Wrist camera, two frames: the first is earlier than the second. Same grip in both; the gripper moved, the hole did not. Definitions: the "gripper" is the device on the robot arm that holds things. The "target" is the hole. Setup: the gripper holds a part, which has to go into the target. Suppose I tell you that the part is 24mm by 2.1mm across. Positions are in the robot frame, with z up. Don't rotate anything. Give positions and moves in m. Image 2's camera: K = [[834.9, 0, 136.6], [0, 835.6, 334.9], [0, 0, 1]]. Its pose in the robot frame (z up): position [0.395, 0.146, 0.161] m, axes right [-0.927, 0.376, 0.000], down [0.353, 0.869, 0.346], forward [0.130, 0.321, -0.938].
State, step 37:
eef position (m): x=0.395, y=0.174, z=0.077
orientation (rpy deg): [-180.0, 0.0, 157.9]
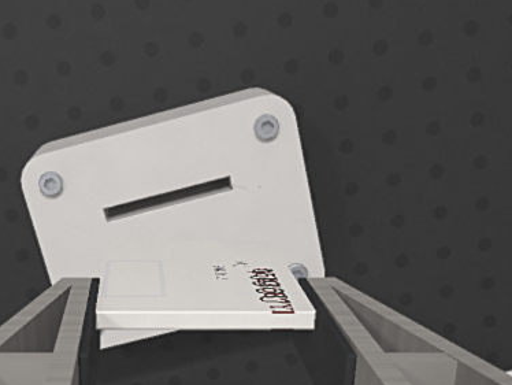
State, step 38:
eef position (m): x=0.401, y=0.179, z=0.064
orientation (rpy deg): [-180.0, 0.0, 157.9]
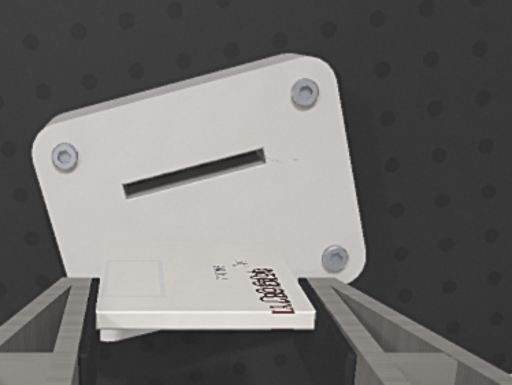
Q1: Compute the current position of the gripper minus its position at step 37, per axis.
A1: x=0.006, y=0.005, z=-0.013
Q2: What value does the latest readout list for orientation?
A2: [-180.0, 0.0, 157.9]
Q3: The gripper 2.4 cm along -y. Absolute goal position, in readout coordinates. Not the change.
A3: x=0.401, y=0.155, z=0.064
